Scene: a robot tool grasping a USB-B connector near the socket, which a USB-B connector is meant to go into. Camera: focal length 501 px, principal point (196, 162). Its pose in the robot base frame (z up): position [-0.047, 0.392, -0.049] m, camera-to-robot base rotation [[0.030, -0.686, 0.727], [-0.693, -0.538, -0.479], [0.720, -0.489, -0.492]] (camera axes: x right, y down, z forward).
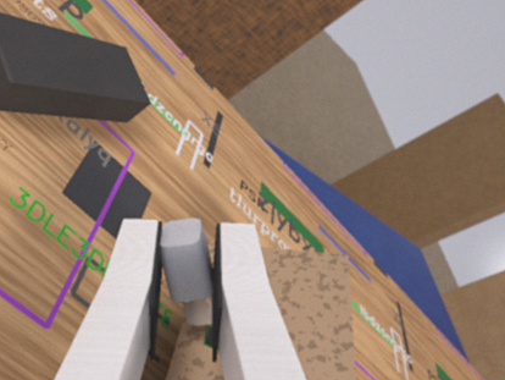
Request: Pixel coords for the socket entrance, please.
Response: (219, 337)
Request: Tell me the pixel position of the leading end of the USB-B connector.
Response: (199, 316)
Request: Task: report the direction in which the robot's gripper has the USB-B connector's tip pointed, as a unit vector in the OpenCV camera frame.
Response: [0.17, 0.89, 0.43]
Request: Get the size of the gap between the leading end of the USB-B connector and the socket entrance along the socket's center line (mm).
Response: 8.6 mm
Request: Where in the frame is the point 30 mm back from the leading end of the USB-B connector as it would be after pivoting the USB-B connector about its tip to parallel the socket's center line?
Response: (193, 240)
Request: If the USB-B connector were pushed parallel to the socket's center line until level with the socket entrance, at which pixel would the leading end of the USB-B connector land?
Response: (201, 335)
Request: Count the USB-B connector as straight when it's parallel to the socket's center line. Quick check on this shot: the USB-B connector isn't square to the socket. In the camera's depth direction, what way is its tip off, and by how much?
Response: Toward the camera, 6°
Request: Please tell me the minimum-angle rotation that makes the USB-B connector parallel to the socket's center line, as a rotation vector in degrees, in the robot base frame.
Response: [7, -5, 3]
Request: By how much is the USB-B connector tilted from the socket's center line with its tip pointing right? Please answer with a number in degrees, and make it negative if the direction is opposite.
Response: 7
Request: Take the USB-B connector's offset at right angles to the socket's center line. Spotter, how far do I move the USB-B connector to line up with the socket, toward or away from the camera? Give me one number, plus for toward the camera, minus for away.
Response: +1.3 mm
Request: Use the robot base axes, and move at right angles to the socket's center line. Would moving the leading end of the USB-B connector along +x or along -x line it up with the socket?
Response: -x
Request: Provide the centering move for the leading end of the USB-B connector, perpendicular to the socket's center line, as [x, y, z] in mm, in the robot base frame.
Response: [-0.9, -3.5, 4.4]
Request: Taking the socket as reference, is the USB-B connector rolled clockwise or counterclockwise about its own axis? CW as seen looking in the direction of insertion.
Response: Counterclockwise
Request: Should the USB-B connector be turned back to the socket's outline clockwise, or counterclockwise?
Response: clockwise
